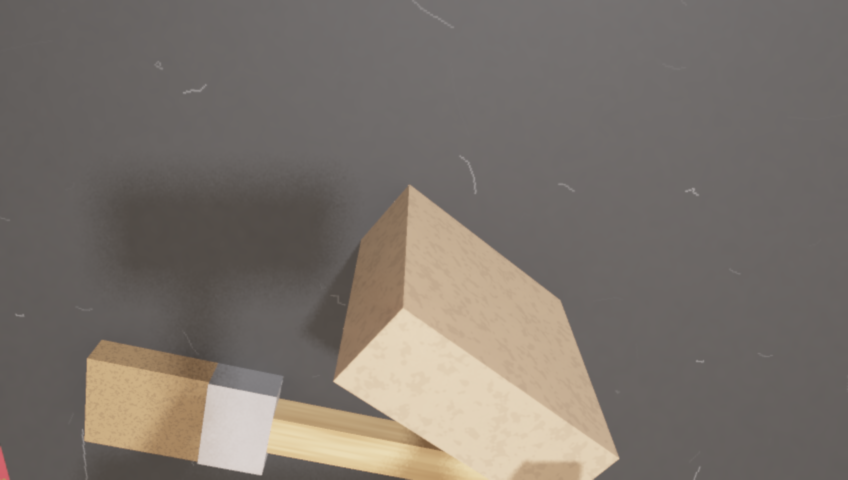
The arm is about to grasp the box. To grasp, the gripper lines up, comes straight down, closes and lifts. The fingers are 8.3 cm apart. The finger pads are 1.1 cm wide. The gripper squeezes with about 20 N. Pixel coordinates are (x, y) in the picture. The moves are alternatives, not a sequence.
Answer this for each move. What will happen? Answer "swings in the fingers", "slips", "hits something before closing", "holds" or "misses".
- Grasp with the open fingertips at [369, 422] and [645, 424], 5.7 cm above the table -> slips
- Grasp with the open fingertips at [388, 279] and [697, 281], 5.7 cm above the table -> hits something before closing
